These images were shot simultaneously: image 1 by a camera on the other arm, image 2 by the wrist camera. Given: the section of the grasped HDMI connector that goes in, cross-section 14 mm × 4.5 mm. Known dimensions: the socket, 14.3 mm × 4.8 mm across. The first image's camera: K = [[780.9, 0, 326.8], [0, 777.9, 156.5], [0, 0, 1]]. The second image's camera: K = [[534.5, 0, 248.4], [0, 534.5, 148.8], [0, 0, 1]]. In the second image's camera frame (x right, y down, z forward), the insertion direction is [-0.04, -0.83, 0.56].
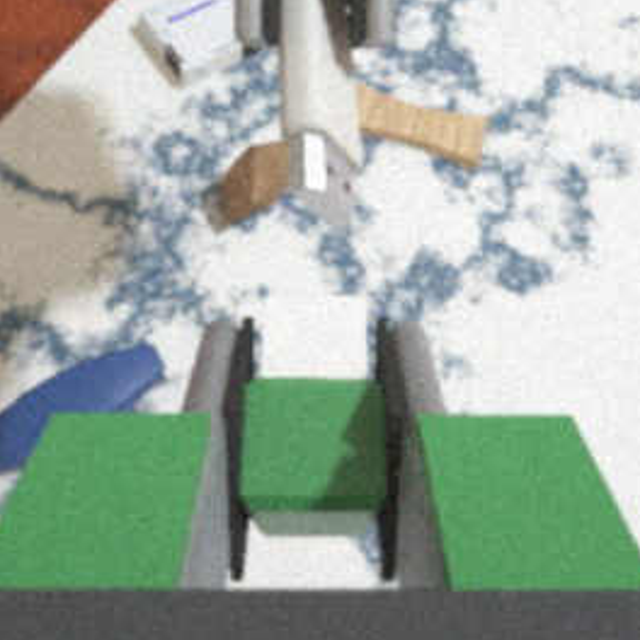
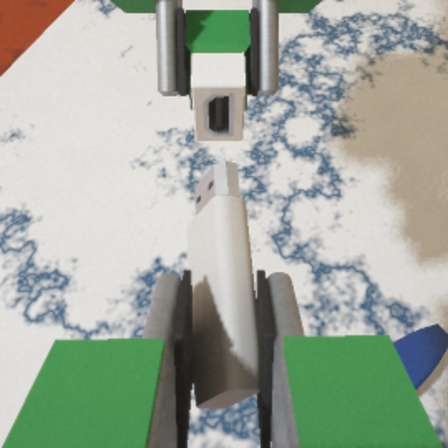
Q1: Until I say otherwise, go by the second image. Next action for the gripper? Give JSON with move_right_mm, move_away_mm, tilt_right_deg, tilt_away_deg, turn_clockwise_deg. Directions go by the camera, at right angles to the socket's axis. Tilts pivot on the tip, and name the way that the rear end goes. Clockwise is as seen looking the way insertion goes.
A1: {"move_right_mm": 1.4, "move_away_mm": 0.6, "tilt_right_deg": -3, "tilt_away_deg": 2, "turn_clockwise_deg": -26}
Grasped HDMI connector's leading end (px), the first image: (325, 209)
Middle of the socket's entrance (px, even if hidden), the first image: (314, 326)
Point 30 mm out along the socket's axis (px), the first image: (316, 137)
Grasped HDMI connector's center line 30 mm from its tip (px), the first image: (317, 44)
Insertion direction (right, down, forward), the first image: [0.00, 0.84, -0.54]
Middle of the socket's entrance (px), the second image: (218, 115)
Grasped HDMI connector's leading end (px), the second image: (213, 177)
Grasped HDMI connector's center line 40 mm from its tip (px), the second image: (225, 371)
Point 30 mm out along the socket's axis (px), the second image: (220, 232)
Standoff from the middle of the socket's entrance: 17 mm
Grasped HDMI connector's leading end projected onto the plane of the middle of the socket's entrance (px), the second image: (212, 114)
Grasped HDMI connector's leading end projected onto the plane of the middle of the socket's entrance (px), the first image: (325, 324)
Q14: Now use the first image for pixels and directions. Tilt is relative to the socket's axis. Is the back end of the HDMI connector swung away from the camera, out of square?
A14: No
